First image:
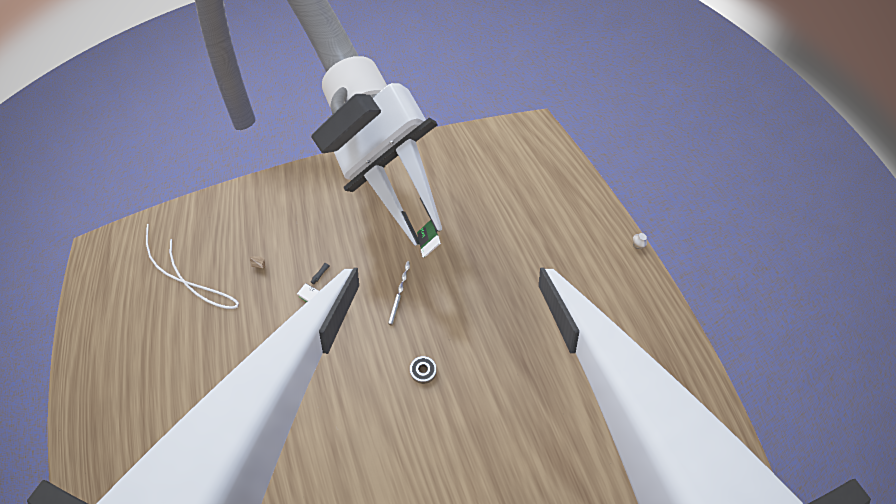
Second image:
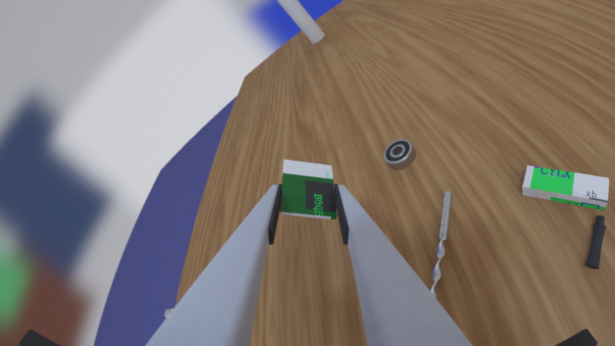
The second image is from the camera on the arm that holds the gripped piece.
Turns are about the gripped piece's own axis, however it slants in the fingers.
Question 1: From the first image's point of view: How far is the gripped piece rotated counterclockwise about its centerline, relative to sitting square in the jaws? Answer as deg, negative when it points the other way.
10
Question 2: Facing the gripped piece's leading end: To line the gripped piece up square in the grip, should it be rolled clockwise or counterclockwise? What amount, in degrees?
clockwise, 10 deg
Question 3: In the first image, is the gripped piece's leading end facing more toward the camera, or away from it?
toward
